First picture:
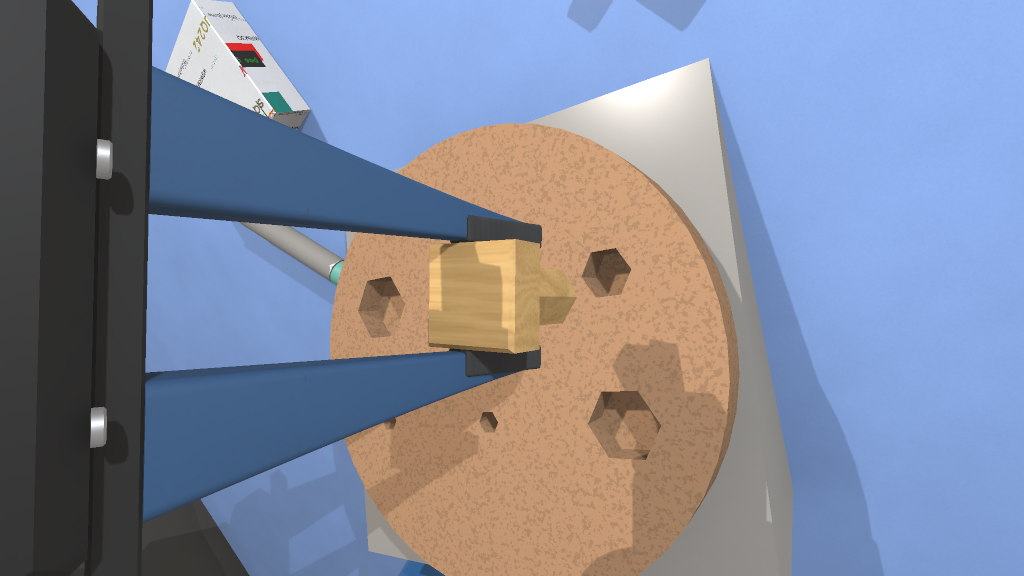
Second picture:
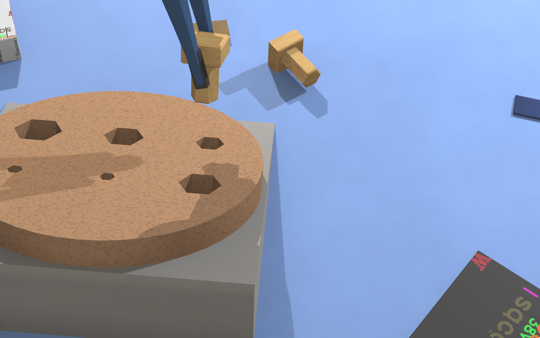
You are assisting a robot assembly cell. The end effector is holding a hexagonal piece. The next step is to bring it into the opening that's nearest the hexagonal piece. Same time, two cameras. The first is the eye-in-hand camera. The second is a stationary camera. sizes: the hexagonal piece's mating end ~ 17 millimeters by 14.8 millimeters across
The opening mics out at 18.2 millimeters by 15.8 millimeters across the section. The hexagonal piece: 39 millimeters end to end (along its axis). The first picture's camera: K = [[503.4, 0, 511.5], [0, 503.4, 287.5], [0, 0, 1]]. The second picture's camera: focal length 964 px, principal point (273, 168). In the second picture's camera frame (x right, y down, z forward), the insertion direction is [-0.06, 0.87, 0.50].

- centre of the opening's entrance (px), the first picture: (605, 273)
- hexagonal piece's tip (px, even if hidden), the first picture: (551, 296)
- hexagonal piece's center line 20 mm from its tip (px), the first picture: (513, 296)
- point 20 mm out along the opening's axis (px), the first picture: (580, 270)
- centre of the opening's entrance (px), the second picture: (209, 143)
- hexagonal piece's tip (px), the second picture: (204, 98)
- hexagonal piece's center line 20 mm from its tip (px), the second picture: (205, 68)
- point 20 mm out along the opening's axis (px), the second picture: (210, 114)
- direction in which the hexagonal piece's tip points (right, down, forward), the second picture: [-0.06, 0.87, 0.50]
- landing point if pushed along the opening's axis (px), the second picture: (203, 148)
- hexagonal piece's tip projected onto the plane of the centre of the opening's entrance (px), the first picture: (599, 297)
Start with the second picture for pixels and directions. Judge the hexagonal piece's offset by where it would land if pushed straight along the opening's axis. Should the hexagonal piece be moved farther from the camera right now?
Yes
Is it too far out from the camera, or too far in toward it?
Too far in toward the camera, 7.4 mm.
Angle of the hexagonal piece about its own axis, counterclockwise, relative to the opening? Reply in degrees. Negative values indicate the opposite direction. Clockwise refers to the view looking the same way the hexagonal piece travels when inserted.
-7
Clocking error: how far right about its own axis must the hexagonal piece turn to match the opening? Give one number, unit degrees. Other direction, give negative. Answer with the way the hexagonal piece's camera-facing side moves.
+7
